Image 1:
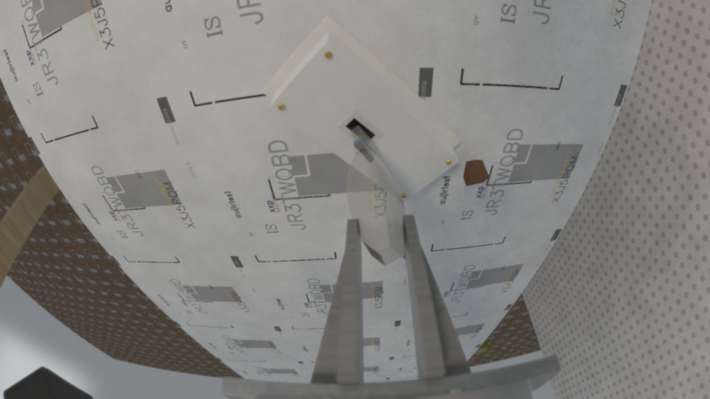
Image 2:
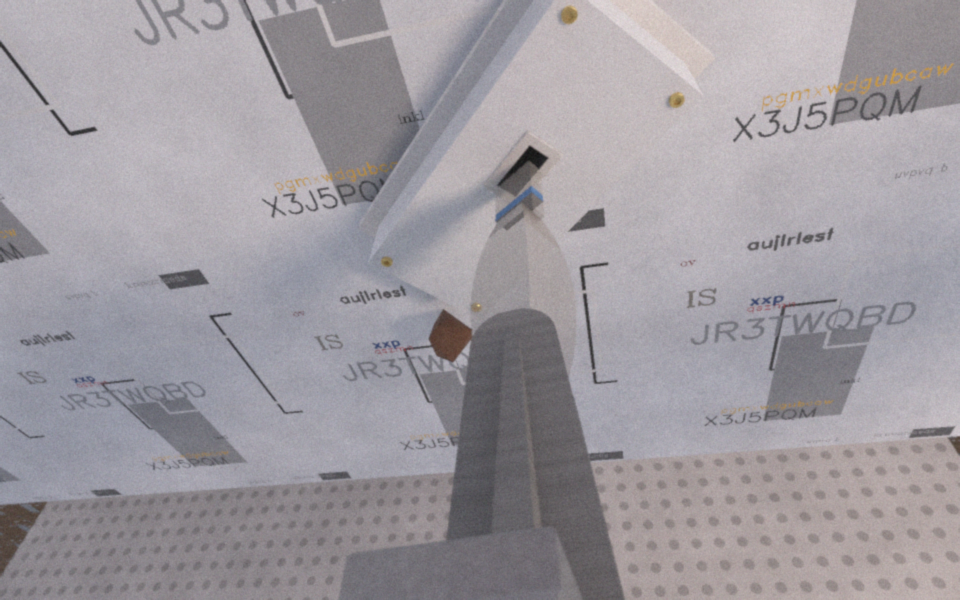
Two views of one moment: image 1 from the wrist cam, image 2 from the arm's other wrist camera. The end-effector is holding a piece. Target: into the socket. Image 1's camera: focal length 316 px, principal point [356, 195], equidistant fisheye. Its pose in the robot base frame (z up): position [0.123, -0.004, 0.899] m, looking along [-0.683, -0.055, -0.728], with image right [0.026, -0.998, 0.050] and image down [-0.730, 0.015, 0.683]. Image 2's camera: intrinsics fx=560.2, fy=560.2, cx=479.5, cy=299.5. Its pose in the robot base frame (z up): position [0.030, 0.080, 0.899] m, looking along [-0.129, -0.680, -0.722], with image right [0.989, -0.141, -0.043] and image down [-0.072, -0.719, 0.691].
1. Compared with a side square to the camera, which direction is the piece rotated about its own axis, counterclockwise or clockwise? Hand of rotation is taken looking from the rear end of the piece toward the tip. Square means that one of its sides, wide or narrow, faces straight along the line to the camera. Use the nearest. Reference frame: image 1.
counterclockwise
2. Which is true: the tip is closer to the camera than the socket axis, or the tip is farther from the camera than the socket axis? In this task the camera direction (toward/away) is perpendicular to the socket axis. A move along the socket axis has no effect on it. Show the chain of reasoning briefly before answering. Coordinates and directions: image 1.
Image 1: tip at [362, 135], socket at [360, 130]
Image 2: tip at [517, 179], socket at [522, 171]
Let g be the gap along the axis, d the offset away from image 1's camera, and s the offset to the right in image 1
s ≈ 0.6 mm
In image 1 it looks 3.0 mm out along the axis: 0.52 g + 0.85 d = 3.0
In image 2 it looks -1.6 mm across the axis (right is positive): -0.98 d + 0.21 s = -1.6
Solving: g = 2.9 mm, d = 1.8 mm
Final answer: farther
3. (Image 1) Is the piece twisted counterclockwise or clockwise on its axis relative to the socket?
clockwise
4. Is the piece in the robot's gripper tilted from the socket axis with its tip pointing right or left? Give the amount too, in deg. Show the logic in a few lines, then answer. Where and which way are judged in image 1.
Tip at [362, 135]
50 mm back along its center line: [373, 189]
If it were straight, that would be at [369, 191]
The difference has a component of 4.8 px right
At about 2.08 px/mm, that's 4.8 / 2.08 = 2.3 mm
Its rear end leans asin(2.3 / 50) = 3° that way, so its tip points left
Final answer: left, 3 degrees
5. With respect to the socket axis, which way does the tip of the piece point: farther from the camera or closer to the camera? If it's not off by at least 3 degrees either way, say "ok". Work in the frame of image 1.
ok
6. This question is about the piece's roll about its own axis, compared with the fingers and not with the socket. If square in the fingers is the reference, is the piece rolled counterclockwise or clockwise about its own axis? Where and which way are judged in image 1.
counterclockwise
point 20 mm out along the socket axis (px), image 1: [362, 149]
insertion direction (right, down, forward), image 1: [-0.05, -0.68, 0.73]
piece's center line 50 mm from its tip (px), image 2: [521, 285]
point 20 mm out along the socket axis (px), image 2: [523, 206]
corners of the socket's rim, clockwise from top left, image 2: [529, 146], [547, 158], [515, 195], [497, 185]
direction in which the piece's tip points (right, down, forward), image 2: [0.02, -0.72, 0.69]
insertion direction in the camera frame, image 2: [0.04, -0.69, 0.72]
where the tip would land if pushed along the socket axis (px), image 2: [517, 174]
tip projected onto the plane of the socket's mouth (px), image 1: [362, 133]
